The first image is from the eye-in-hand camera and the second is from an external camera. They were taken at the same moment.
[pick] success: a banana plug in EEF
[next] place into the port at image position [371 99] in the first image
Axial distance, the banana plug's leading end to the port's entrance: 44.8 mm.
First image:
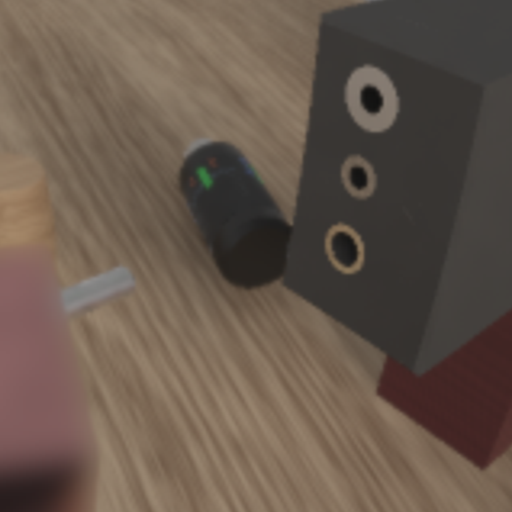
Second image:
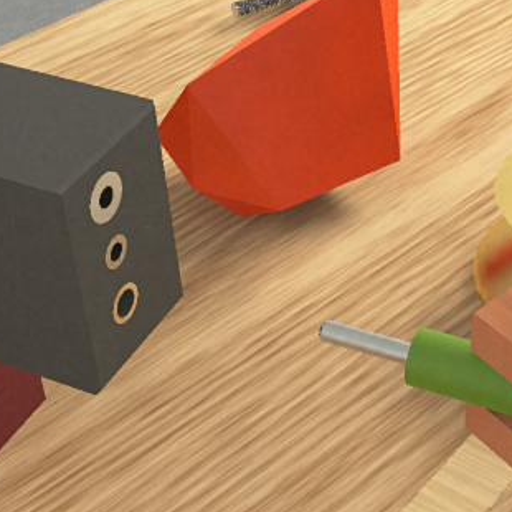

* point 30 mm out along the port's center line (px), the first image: (233, 149)
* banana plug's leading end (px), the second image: (322, 329)
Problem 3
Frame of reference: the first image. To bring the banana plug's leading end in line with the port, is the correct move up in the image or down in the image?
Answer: up
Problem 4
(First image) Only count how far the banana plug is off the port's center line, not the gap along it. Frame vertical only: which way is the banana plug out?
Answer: Toward the bottom
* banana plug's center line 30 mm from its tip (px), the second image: (480, 374)
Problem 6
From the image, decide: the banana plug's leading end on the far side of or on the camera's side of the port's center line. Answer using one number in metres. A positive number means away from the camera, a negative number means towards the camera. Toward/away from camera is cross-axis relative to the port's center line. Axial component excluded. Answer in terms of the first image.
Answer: 0.011
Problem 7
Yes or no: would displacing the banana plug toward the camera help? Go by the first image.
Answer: Yes
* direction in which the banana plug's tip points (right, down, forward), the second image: [-0.92, -0.21, 0.33]
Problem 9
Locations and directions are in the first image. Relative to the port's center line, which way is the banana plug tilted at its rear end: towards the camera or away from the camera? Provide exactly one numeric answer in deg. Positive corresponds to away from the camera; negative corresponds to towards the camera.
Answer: -1
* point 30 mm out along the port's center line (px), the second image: (247, 237)
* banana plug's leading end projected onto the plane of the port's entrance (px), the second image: (112, 266)
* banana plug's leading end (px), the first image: (128, 279)
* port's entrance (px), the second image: (106, 197)
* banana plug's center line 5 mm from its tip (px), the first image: (98, 292)
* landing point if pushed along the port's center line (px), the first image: (347, 186)
